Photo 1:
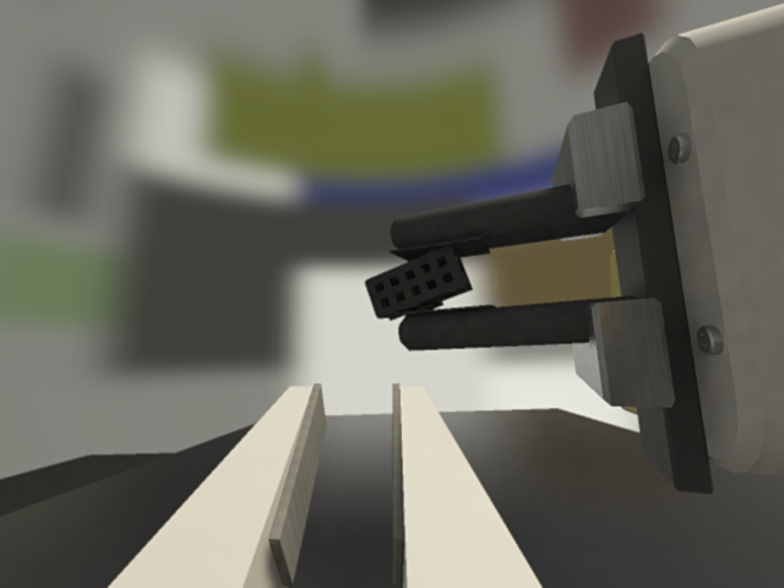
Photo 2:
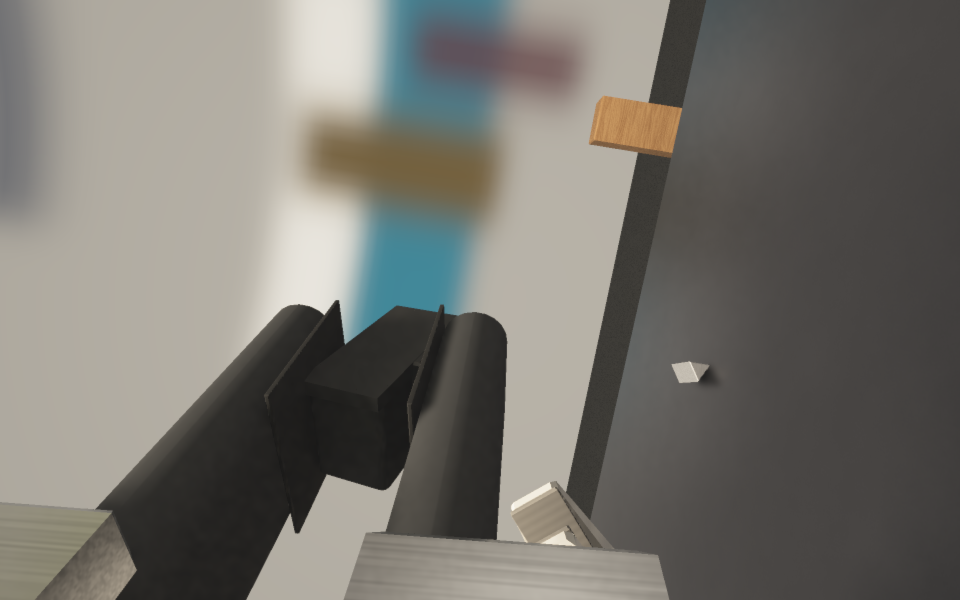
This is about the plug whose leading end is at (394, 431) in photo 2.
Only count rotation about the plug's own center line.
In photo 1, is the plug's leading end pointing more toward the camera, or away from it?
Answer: Toward
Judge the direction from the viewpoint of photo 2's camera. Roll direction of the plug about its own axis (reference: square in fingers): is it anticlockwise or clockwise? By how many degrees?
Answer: Clockwise, 16 degrees
